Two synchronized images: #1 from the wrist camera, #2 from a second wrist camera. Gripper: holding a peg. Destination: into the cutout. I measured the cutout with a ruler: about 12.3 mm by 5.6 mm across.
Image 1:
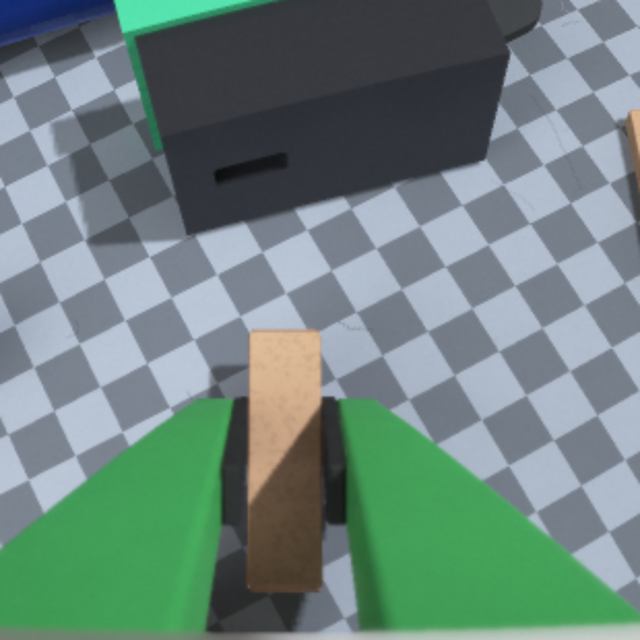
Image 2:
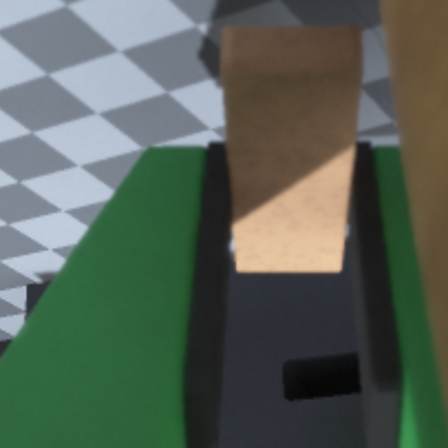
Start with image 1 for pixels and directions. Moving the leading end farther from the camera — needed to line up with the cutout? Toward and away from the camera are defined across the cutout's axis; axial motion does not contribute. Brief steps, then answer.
Image 1: leading end at (284, 332), cutout at (251, 169)
Image 2: leading end at (288, 256), cutout at (330, 375)
Let g be the gap along the axis, d the offset away from image 1's camera, and s the offset to the right in image 1
s ≈ -2.3 mm
In image 1 it looks 26.0 mm out along the axis: 0.87 g + 0.49 d = 26.0
In image 2 it looks 12.8 mm out along the axis: 0.36 g + 0.81 d + 0.45 s = 12.8
Solving: g = 27.0 mm, d = 5.1 mm
Answer: No
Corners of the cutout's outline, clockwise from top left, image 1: (213, 170), (287, 151), (288, 168), (216, 186)
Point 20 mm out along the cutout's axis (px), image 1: (283, 276)
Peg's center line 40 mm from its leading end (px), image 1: (284, 587)
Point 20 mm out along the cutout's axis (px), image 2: (290, 324)
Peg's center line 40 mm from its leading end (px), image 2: (292, 46)
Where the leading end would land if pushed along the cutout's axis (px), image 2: (343, 336)
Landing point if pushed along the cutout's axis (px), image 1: (242, 186)
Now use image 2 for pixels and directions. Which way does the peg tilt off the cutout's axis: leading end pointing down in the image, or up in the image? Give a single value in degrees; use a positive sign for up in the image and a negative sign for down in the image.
-1
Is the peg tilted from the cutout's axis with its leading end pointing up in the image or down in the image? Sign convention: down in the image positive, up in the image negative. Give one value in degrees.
1
